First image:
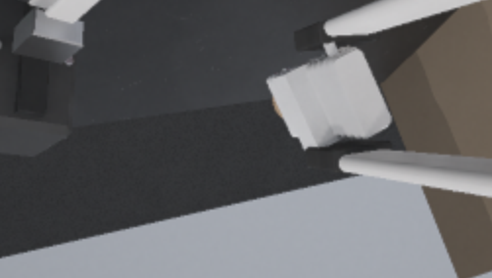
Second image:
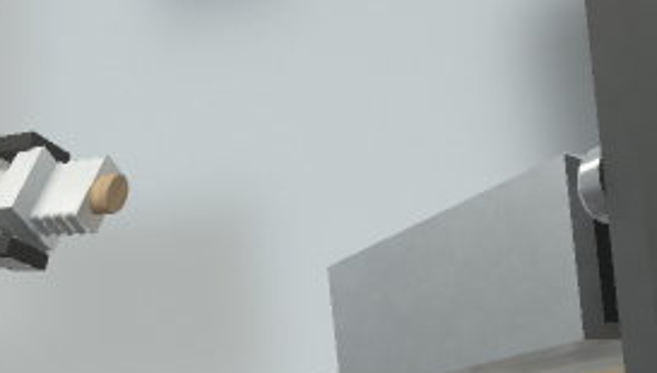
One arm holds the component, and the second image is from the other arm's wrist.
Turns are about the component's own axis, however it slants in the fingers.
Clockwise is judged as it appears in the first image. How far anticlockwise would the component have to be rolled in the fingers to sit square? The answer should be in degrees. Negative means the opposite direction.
-19.7
